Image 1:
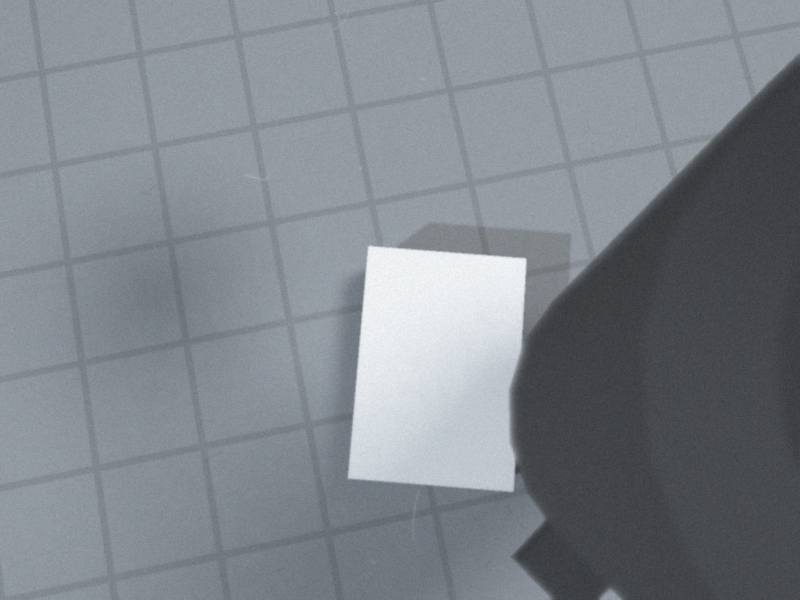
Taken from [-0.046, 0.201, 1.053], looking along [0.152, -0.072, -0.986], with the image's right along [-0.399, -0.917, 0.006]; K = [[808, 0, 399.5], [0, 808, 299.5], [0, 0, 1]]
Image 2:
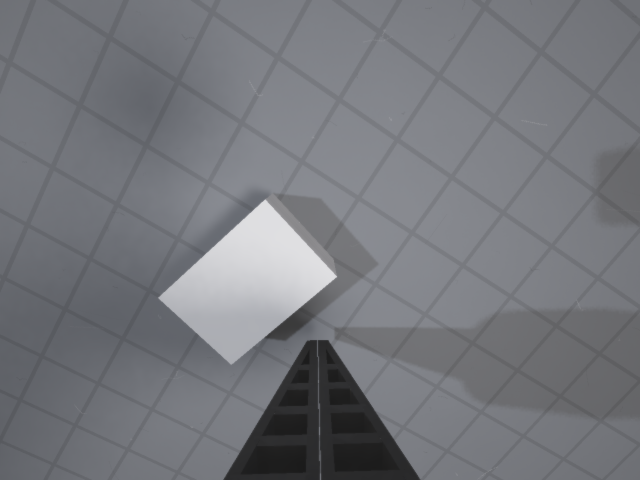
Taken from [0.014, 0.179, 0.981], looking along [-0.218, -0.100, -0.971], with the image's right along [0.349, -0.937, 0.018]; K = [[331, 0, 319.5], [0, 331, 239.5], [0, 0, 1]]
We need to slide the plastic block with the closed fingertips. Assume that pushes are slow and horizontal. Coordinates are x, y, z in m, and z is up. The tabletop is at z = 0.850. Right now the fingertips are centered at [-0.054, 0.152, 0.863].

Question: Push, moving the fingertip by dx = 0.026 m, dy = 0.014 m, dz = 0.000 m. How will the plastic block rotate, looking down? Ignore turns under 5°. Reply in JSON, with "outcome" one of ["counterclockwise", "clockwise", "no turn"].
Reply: {"outcome": "counterclockwise"}

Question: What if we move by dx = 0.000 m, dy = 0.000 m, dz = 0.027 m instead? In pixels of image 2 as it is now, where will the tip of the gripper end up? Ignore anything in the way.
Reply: [318, 392]

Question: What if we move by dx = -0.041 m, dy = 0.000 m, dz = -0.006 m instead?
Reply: [285, 416]
